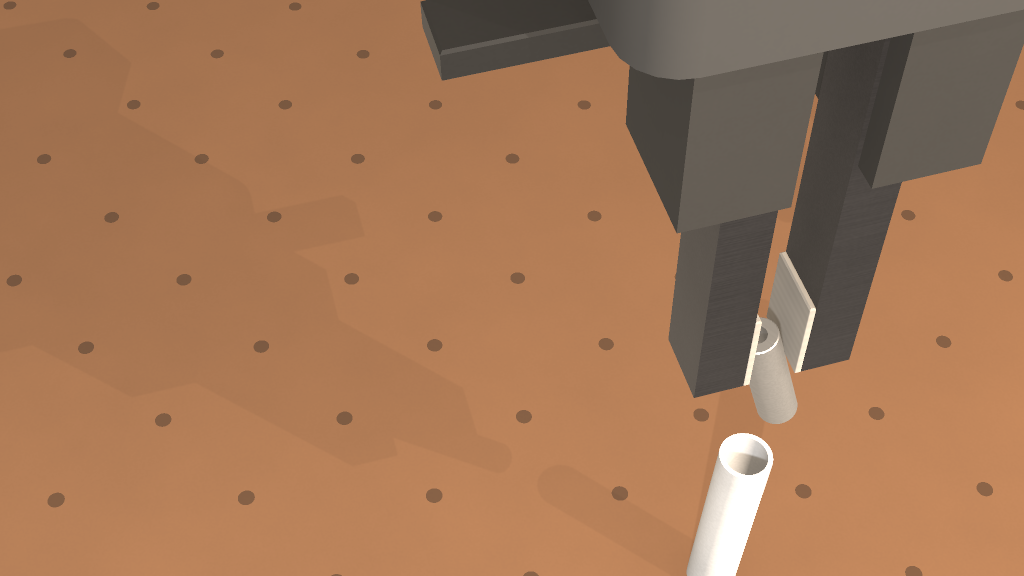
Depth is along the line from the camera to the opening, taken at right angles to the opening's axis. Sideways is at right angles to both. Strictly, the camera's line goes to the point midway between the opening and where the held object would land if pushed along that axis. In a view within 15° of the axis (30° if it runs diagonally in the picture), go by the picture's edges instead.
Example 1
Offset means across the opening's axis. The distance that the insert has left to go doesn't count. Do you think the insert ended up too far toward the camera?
Yes

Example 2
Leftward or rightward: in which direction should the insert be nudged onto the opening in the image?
Leftward

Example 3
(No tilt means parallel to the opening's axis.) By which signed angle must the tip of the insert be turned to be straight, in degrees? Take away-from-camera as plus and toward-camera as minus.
-10°

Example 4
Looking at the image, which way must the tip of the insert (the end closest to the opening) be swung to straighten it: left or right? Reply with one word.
left

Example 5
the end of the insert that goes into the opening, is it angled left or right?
right
